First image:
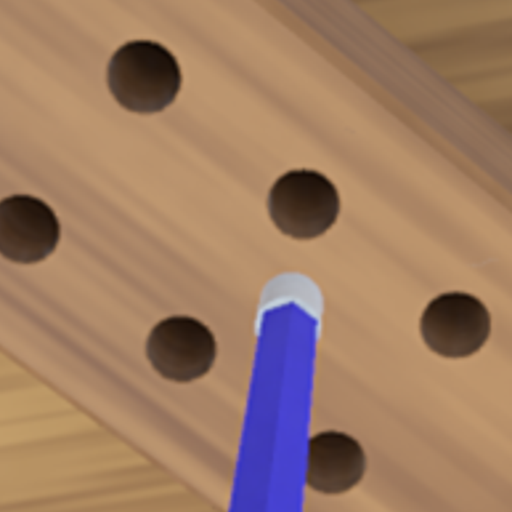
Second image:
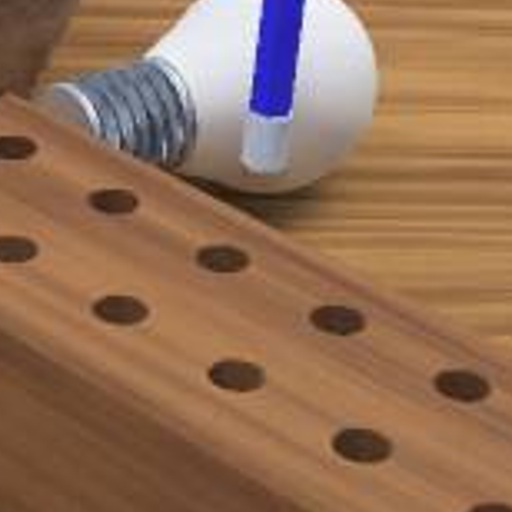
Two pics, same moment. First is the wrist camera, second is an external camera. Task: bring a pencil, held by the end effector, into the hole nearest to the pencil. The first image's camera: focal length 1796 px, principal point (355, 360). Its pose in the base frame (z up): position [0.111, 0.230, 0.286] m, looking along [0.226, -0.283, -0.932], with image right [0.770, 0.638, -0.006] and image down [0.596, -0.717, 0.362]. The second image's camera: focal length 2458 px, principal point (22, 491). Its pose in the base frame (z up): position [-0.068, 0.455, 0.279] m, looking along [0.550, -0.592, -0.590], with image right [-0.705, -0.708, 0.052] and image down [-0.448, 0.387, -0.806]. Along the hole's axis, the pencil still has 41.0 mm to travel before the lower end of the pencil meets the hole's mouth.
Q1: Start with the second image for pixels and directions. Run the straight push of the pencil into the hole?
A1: Yes. It's lined up and straight, so push it straight in.
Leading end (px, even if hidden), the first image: (291, 299)
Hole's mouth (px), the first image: (303, 204)
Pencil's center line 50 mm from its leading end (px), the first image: (268, 481)
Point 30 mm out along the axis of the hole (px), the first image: (295, 273)
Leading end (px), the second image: (262, 166)
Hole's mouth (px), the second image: (236, 374)
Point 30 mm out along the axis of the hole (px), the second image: (255, 223)
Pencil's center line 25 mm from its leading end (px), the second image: (280, 25)
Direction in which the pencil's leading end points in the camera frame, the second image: [-0.05, 0.80, 0.59]
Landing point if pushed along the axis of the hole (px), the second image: (236, 376)
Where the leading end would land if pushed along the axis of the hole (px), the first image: (303, 200)
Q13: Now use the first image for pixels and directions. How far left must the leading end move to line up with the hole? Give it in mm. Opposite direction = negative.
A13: 0
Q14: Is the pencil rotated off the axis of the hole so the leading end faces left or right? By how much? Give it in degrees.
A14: 0 degrees
